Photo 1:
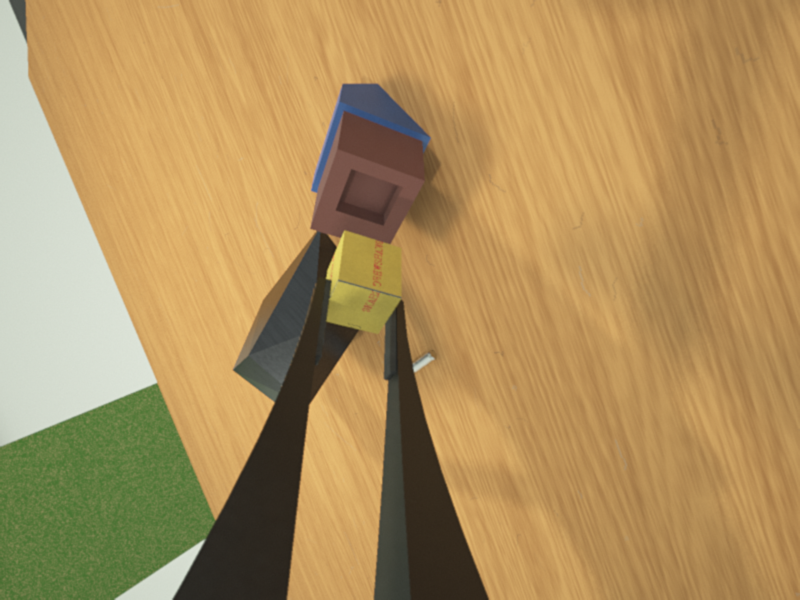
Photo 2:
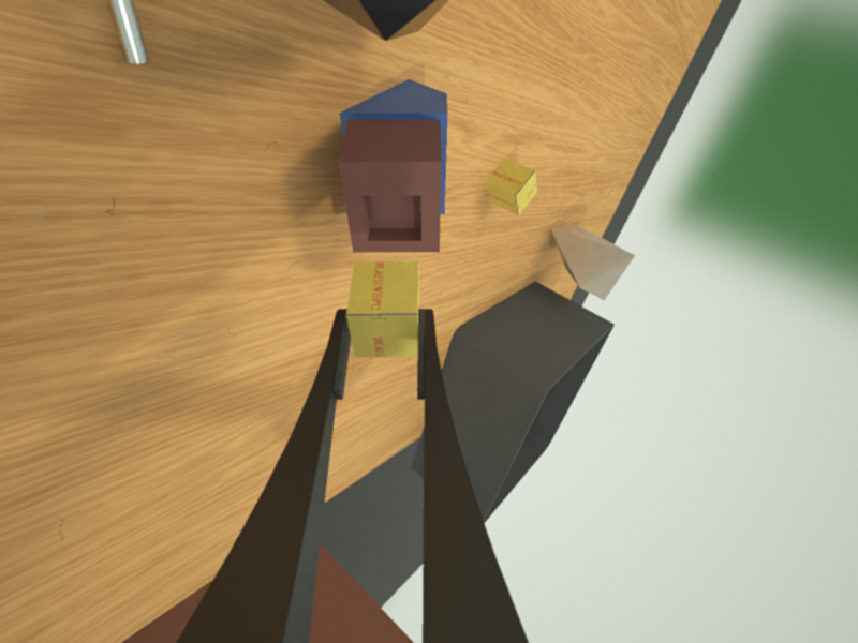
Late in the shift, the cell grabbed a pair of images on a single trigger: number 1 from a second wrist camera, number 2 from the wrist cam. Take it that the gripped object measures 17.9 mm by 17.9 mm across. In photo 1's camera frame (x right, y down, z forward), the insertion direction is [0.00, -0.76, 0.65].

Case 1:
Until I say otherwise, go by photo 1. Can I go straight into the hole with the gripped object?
Yes. It's lined up and straight, so push it straight in.
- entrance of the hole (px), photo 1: [368, 199]
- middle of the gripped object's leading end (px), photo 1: [363, 259]
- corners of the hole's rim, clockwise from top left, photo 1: [351, 168], [403, 187], [383, 225], [335, 210]
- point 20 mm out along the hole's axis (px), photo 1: [365, 237]
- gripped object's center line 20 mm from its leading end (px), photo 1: [359, 309]
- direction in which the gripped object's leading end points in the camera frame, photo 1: [0.01, -0.76, 0.65]
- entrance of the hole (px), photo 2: [393, 219]
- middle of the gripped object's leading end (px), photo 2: [388, 283]
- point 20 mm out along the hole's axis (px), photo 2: [390, 260]
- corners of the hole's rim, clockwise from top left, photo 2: [362, 195], [420, 195], [421, 241], [367, 241]
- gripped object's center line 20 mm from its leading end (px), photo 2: [384, 337]
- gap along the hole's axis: 30 mm
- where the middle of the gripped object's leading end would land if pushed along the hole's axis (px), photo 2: [393, 219]
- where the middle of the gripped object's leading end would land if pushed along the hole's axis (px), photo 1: [368, 199]
